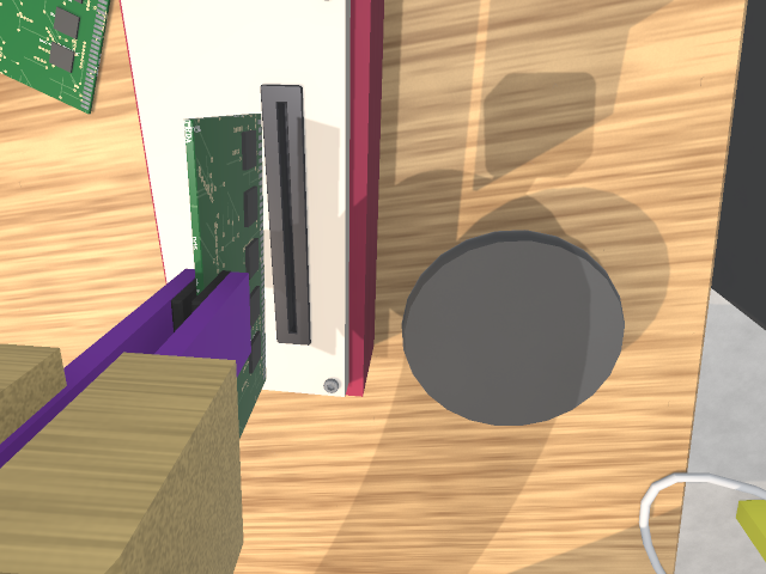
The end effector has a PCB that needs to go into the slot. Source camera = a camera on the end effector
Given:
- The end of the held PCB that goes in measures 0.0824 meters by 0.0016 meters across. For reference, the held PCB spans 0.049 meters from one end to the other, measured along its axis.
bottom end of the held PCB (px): [261, 259]
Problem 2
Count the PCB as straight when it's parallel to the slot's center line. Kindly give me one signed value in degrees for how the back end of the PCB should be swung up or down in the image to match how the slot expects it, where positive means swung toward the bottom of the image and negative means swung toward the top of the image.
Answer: +3.2°
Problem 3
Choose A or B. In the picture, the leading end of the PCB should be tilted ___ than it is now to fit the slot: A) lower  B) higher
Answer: B
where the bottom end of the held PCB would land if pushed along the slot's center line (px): [288, 230]
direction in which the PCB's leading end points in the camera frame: [0.03, -0.35, 0.93]
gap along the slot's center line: 0.0291 m
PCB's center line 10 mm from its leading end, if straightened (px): [250, 272]
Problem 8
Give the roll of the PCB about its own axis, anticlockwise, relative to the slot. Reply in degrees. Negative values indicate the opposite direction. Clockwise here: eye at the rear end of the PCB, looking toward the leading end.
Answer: -2.0
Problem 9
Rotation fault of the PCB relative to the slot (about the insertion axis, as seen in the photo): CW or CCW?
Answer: CW
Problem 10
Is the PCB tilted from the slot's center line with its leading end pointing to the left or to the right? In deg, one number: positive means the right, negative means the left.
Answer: -4.8
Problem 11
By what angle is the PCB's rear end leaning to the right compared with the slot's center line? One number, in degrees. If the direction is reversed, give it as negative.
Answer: 4.8
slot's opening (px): [287, 229]
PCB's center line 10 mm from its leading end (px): [252, 270]
